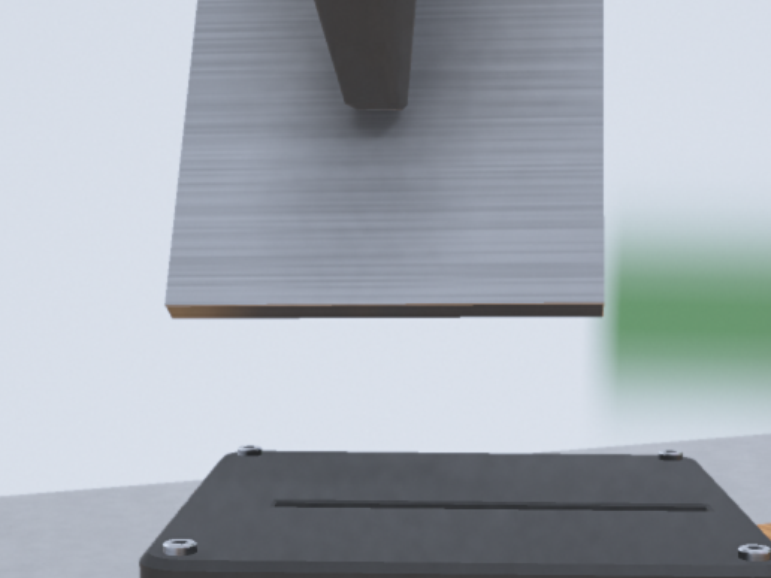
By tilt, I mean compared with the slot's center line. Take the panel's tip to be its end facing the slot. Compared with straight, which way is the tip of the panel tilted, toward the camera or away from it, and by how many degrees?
Toward the camera, 32.0°

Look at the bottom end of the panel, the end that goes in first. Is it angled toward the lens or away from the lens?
toward

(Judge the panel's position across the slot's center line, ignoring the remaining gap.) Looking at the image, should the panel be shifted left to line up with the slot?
No

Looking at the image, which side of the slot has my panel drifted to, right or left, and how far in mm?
Left, 16.5 mm

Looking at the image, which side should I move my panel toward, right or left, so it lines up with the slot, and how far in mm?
Right, 16.5 mm

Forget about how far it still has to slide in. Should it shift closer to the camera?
Yes

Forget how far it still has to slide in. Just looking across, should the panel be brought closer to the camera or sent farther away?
closer
